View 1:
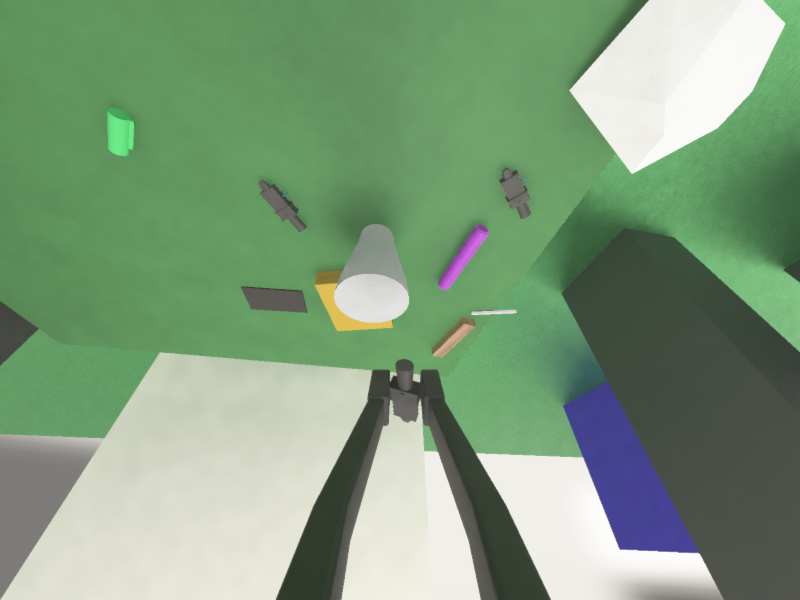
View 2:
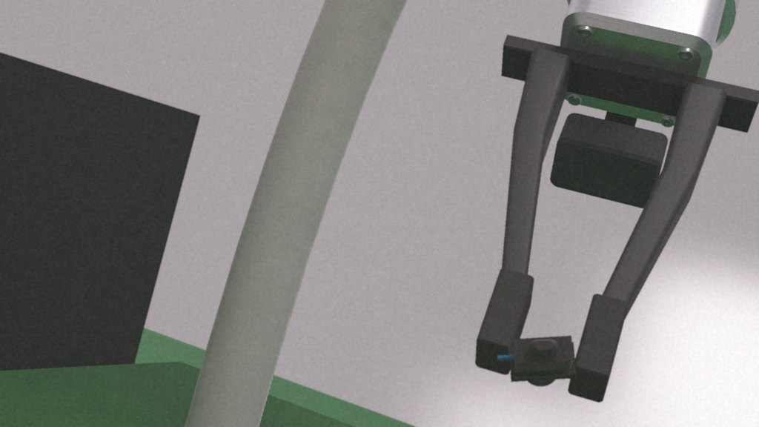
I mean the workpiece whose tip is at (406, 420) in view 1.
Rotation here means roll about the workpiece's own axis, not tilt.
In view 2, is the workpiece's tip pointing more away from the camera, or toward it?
toward

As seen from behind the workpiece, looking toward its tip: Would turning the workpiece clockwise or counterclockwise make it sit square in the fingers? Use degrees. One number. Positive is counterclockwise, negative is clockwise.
+20.0
